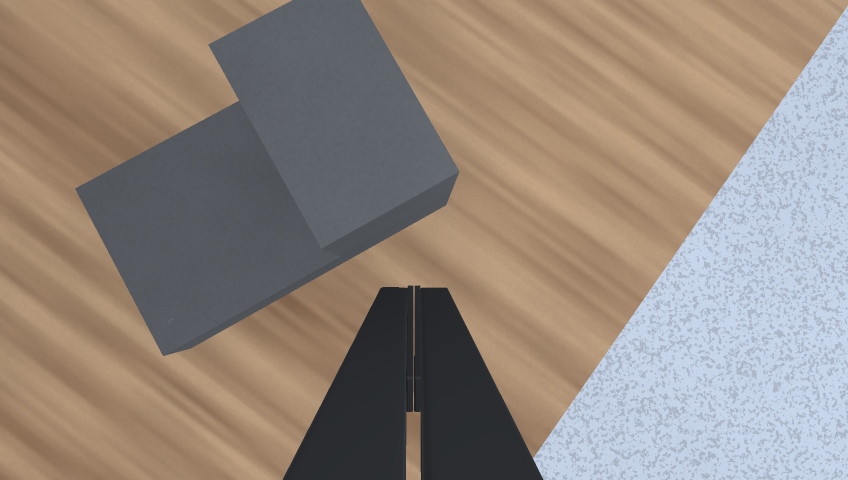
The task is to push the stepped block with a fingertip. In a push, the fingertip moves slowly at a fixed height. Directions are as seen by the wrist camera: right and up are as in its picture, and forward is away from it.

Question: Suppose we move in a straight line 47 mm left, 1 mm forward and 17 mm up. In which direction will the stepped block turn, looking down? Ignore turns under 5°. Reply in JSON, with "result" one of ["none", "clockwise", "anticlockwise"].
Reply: {"result": "clockwise"}

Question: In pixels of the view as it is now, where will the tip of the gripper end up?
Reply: (231, 236)

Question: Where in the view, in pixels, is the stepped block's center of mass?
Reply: (297, 172)

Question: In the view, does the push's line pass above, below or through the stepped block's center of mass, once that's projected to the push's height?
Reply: Below it
